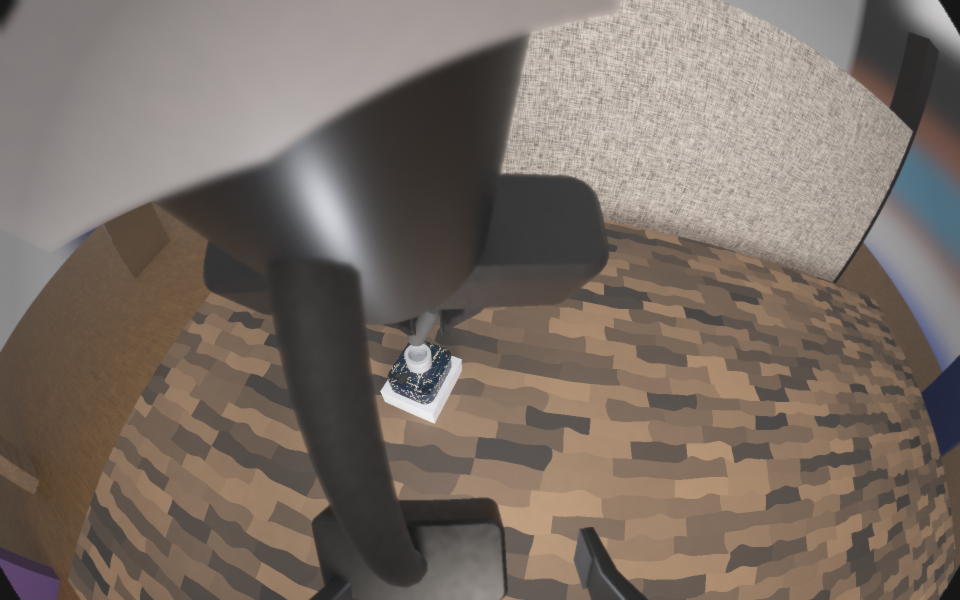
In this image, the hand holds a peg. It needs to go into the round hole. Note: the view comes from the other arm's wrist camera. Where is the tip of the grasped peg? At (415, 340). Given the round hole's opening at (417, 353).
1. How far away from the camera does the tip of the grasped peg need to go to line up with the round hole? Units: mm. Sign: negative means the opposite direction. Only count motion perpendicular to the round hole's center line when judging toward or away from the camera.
1
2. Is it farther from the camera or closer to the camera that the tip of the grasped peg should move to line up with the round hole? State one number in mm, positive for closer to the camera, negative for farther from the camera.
-1
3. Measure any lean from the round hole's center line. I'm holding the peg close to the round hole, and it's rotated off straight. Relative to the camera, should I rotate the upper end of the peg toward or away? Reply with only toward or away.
away
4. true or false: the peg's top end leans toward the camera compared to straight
true
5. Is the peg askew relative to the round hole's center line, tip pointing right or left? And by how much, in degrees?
Left, 19.4°
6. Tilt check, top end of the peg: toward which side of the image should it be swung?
Left
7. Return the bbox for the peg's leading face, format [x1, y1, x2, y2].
[409, 334, 421, 345]
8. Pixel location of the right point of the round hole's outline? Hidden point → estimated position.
(427, 351)
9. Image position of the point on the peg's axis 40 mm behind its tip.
(429, 314)
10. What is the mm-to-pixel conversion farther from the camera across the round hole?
1.0
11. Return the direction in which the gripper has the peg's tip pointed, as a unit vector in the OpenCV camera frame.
[-0.40, 0.55, 0.73]
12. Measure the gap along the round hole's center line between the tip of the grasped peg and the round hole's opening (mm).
20 mm
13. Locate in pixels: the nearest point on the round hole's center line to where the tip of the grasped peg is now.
(414, 339)
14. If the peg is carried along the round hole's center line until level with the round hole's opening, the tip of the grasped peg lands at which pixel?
(417, 354)
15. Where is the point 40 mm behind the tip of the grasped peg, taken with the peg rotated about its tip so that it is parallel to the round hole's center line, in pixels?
(408, 306)
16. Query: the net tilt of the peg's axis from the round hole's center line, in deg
23.0°
